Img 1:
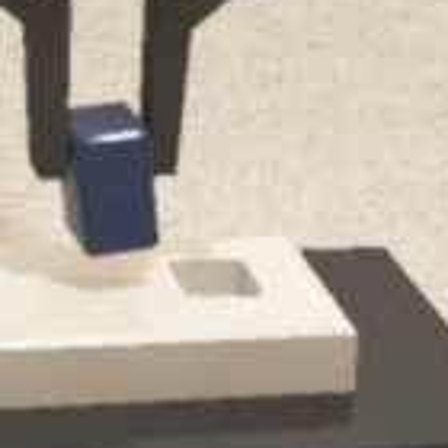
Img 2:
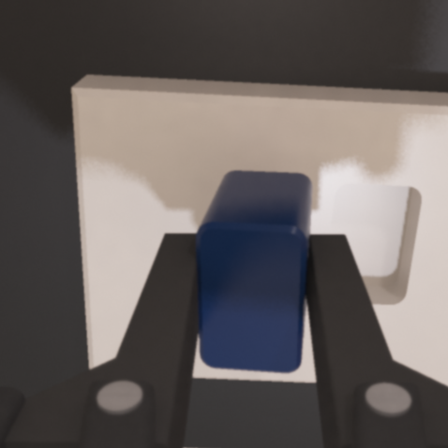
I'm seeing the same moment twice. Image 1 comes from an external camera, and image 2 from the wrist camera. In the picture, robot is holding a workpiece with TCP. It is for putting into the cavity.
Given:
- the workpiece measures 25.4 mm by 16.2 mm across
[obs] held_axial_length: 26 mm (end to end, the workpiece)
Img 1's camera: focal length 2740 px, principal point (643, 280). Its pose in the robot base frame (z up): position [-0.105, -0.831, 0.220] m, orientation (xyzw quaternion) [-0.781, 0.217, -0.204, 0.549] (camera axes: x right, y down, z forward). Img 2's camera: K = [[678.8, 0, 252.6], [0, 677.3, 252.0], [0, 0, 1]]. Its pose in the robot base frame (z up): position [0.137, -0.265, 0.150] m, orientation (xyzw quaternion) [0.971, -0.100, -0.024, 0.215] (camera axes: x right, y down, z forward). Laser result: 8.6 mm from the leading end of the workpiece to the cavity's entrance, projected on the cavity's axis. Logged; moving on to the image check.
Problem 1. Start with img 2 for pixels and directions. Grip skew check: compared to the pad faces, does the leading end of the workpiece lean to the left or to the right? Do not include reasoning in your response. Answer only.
Right
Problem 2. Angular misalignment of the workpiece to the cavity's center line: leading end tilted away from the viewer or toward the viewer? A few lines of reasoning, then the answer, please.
Leading end at (266, 235)
20 mm back along its center line: (254, 285)
If it were straight, that would be at (268, 286)
The difference has a component of 3.7 px toward the viewer
At about 5.64 px/mm, that's 3.7 / 5.64 = 0.7 mm
Its back end leans asin(0.7 / 20) = 2° that way, so its leading end points away from the viewer
=> Away
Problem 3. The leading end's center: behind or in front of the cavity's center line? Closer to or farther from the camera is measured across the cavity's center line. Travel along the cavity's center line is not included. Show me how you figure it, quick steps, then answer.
Img 2: leading end at (266, 235), cavity at (371, 246)
Img 1: leading end at (112, 236), cavity at (215, 278)
Let g be the gap along the axis, d the offset away from img 2's camera, and s the offset to the right in img 2
s ≈ -19.2 mm
In img 2 it looks -8.5 mm out along the axis: 0.44 g + 0.89 d + 0.14 s = -8.5
In img 1 it looks 8.3 mm out along the axis: 0.95 g - 0.28 d + 0.15 s = 8.3
Solving: g = 8.6 mm, d = -10.8 mm
=> In front
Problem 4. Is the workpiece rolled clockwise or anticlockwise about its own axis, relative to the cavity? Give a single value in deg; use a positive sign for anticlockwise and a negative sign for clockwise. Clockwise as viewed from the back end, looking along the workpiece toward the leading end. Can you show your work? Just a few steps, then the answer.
Across its leading end, its midline runs from (227, 233) to (306, 237)
Matched to the cavity, that would run from (227, 232) to (305, 239)
So it's rolled about 3° anticlockwise
=> 3
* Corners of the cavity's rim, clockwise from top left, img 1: (164, 260), (241, 257), (267, 296), (187, 299)
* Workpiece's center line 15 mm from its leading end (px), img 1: (105, 169)
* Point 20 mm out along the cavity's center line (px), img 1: (218, 189)
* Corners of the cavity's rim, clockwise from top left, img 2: (335, 182), (424, 186), (404, 305), (323, 302)
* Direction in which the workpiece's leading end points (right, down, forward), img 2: [0.11, -0.41, 0.90]
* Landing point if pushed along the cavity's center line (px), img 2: (265, 218)
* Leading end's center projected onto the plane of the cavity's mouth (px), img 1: (111, 274)
